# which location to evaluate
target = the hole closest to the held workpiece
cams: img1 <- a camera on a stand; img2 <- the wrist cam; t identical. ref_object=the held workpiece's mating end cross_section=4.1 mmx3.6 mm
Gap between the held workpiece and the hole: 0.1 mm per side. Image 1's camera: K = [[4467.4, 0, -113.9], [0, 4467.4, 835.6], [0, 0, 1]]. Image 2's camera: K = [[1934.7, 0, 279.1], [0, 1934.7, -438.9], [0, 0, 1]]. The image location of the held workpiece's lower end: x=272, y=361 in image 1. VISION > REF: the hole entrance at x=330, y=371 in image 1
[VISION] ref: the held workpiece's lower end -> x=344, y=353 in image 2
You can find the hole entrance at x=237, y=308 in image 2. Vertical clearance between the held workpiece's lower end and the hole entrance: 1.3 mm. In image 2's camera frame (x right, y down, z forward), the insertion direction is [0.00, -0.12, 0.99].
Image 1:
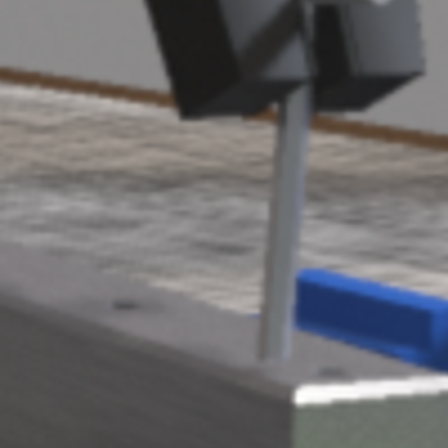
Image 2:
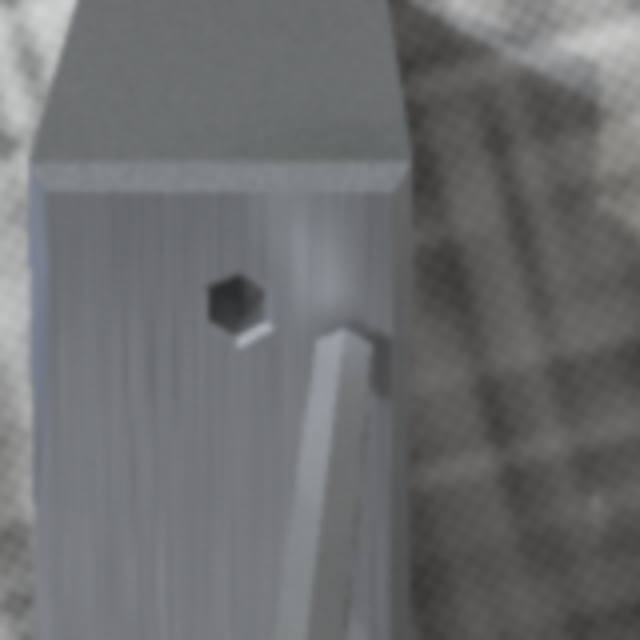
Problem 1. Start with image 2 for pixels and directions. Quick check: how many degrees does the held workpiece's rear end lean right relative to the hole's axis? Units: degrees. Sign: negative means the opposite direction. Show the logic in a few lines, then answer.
Tip at x=344, y=353
20 mm back along its center line: x=317, y=577
If it were straight, that would be at x=356, y=545
The difference has a component of 39.0 px left
At about 18.1 px/mm, that's 39.0 / 18.1 = 2.2 mm
Its rear end leans asin(2.2 / 20) = 6° that way, so its tip points right
=> -6

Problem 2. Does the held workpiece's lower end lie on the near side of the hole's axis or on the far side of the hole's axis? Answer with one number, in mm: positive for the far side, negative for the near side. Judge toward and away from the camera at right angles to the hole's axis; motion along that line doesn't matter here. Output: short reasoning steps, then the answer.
Image 2: tip at x=344, y=353, hole at x=237, y=308
Image 1: tip at x=272, y=361, hole at x=330, y=371
Let g be the gap along the axis, d the offset away from image 2's camera, and s the offset to the right in image 2
s ≈ 7.0 mm
In image 2 it looks 2.5 mm out along the axis: 0.47 g + 0.88 d - 0.05 s = 2.5
In image 1 it looks 0.9 mm out along the axis: 0.98 g + 0.15 d - 0.11 s = 0.9
Solving: g = 1.3 mm, d = 2.5 mm
=> +2.5

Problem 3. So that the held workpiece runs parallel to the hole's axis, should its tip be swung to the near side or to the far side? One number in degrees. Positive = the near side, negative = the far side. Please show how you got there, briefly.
Tip at x=344, y=353
20 mm back along its center line: x=317, y=577
If it were straight, that would be at x=356, y=545
The difference has a component of 33.4 px to the far side
At about 16.82 px/mm, that's 33.4 / 16.82 = 2.0 mm
Its rear end leans asin(2.0 / 20) = 6° that way, so its tip points to the near side
=> -6

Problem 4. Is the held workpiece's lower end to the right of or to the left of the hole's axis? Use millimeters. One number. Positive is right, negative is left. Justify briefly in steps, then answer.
Tip at x=344, y=353, hole at x=237, y=308
Gap along the axis ≈ 1.3 mm
Pushed straight in, it lands at x=343, y=343
Its miss has a component of 105.9 px right
Scale that way ≈ 15.16 px/mm
Offset = 105.9 / 15.16 = 7.0 mm
=> +7.0

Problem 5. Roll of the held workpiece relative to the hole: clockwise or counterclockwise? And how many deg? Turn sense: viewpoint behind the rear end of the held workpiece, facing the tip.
0°

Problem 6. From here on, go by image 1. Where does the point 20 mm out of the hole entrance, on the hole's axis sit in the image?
x=339, y=210

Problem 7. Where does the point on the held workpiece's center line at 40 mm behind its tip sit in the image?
x=301, y=34

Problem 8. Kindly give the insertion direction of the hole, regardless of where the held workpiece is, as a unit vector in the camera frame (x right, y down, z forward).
[-0.03, 0.96, 0.29]

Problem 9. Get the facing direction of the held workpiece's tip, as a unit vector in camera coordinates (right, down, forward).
[-0.07, 0.99, 0.15]

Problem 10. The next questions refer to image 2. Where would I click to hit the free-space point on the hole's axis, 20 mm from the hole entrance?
x=229, y=490

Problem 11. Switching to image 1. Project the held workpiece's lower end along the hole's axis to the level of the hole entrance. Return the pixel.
x=272, y=371

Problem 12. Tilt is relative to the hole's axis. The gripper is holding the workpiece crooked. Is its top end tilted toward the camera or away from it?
away

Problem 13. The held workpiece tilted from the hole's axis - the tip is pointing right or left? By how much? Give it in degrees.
left, 2°

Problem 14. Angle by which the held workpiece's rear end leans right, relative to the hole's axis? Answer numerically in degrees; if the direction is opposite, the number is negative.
+2
